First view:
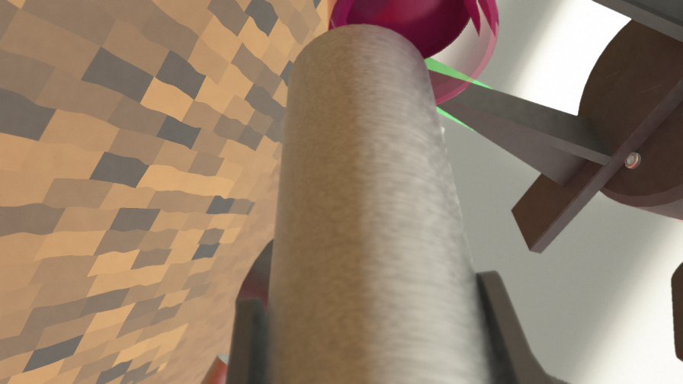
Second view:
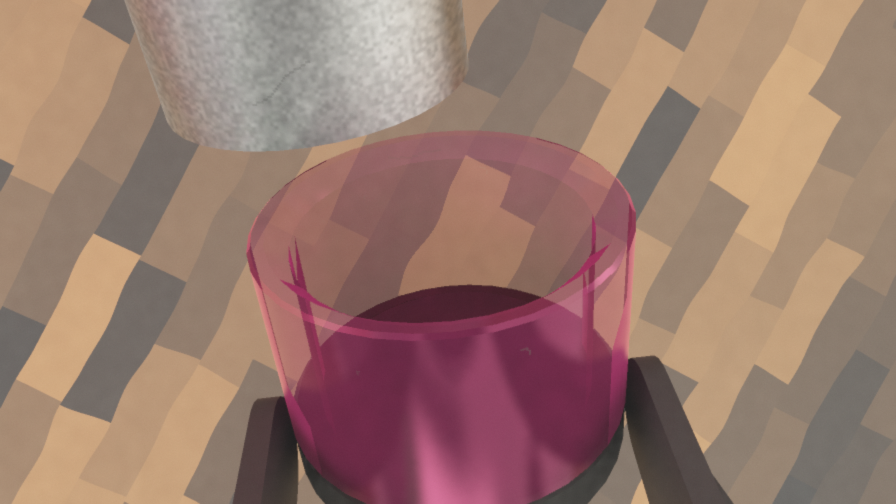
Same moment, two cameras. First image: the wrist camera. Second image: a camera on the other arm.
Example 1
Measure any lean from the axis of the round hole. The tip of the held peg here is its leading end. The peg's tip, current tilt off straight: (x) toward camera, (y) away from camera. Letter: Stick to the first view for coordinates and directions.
x
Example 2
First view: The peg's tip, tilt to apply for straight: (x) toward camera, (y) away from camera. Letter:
y
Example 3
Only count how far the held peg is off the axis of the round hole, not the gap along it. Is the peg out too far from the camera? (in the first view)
Yes
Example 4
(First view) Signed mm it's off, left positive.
13.5 mm
